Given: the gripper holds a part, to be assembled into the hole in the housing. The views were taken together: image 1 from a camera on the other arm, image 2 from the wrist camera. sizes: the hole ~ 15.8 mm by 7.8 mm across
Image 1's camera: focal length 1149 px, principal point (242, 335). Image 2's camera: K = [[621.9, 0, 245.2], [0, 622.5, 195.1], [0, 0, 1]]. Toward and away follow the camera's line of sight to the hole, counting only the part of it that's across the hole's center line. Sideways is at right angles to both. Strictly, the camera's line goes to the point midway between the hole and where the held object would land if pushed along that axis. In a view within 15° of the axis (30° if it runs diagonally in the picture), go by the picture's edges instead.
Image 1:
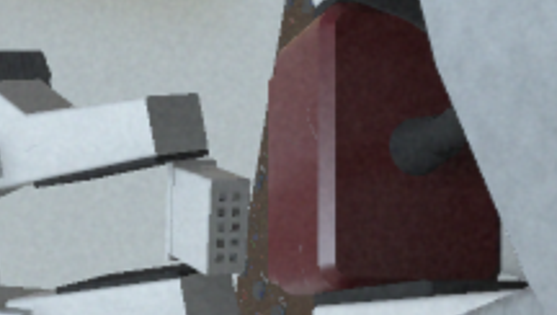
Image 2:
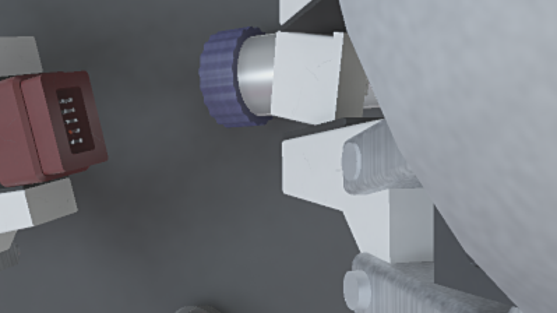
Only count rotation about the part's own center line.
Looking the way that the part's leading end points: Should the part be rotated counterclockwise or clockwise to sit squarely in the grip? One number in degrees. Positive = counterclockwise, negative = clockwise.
-8
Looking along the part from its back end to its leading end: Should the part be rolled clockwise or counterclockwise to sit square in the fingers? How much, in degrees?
8° clockwise
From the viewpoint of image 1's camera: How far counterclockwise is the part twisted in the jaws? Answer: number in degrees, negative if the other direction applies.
-8
